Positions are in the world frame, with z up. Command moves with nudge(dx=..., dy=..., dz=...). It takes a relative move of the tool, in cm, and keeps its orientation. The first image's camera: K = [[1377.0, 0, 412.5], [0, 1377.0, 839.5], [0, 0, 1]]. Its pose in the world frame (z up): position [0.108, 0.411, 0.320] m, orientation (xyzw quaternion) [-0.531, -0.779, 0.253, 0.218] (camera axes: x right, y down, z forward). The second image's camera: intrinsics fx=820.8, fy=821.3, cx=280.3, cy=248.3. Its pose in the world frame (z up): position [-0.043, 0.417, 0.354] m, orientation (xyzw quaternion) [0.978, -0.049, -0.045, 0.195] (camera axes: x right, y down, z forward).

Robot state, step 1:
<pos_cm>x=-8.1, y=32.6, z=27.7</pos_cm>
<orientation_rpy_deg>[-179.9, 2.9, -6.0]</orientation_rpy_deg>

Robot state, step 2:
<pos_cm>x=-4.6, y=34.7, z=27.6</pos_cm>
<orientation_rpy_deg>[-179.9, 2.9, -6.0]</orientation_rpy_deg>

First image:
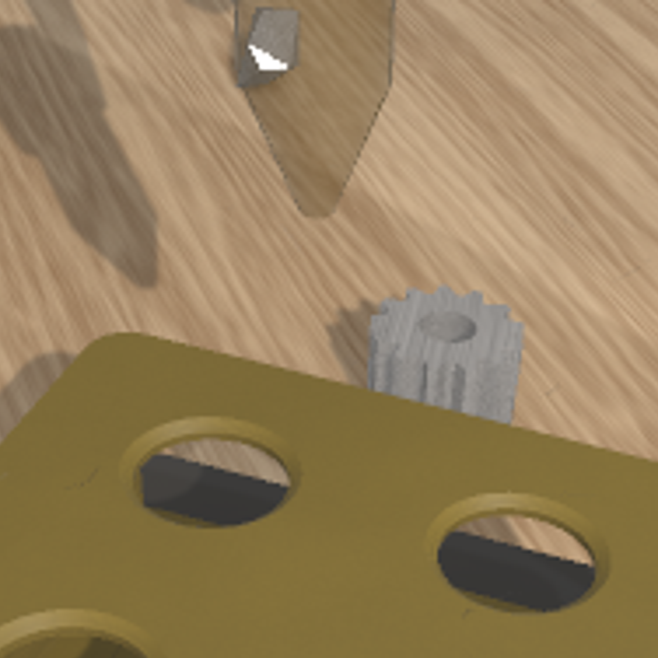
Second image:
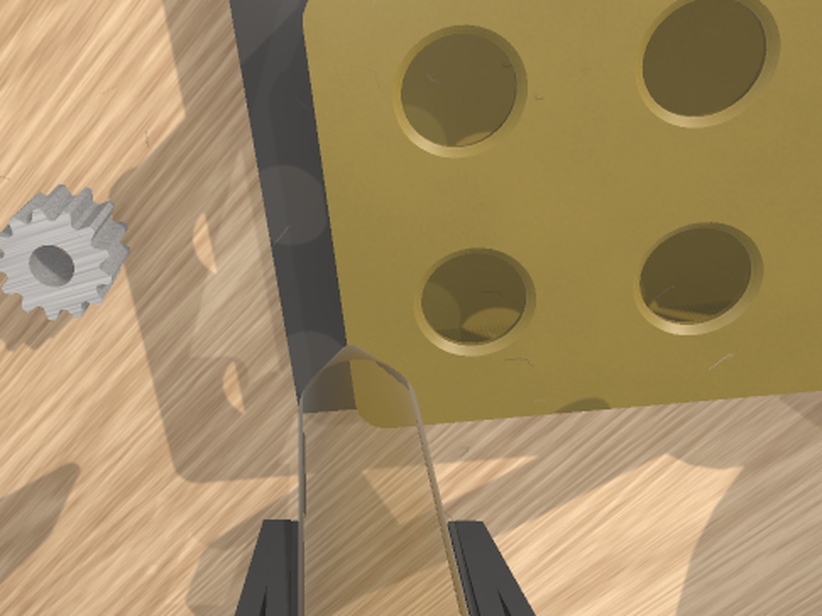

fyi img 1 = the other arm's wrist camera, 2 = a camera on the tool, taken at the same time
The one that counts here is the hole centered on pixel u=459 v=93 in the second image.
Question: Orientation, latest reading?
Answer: [-179.9, 2.9, -6.0]

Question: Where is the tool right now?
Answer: x=-4.6, y=34.7, z=27.6

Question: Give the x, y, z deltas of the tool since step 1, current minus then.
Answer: x=3.5, y=2.1, z=-0.1
